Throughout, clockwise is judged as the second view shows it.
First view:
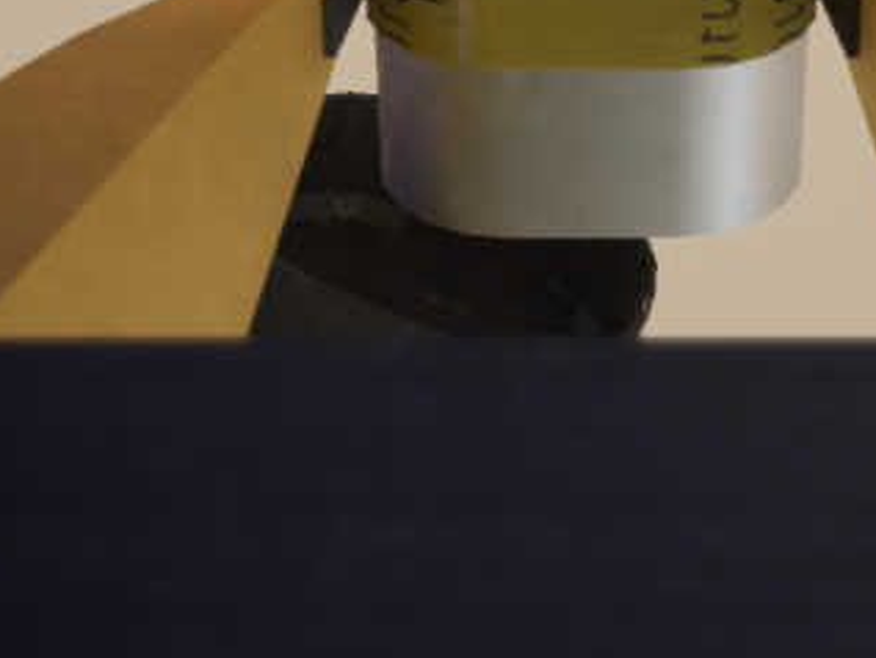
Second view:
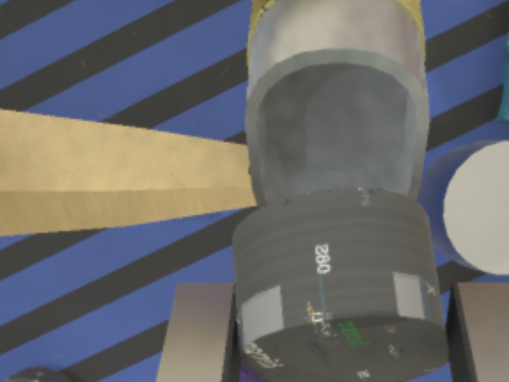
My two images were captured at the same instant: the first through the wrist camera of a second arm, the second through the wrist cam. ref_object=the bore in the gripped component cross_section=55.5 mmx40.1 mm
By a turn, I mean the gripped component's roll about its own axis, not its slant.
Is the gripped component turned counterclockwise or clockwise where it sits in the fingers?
counterclockwise
